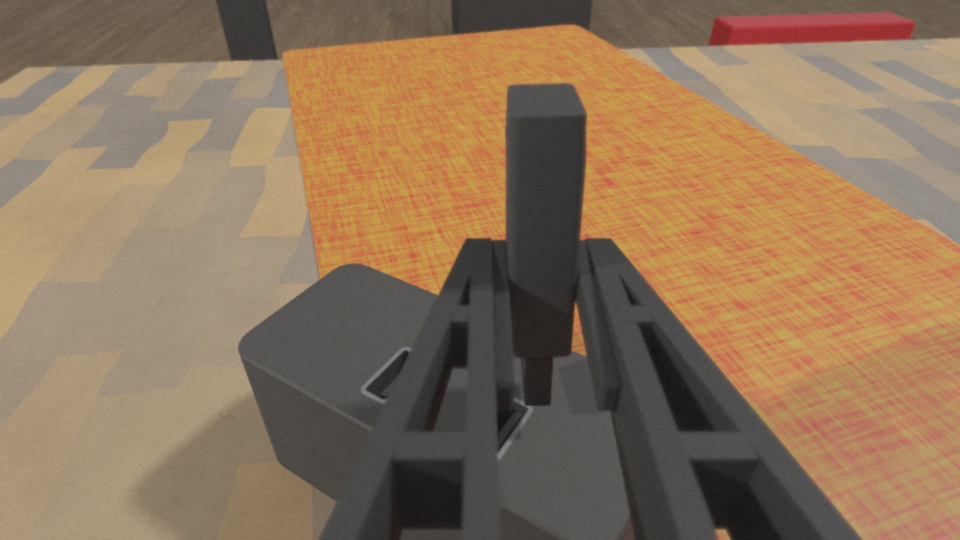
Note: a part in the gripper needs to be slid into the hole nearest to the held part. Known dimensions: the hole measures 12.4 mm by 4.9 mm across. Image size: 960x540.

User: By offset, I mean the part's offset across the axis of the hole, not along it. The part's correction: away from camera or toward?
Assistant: Toward the camera.
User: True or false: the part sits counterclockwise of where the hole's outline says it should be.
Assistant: True.
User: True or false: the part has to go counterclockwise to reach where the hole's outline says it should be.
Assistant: False.
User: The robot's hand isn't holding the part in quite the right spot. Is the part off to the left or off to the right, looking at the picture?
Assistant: It's off to the right.
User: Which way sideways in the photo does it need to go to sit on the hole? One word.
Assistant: left
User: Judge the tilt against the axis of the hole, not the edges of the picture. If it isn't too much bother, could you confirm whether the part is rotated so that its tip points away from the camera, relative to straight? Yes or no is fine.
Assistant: No
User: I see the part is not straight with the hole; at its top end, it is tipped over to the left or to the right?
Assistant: It is tipped to the left.
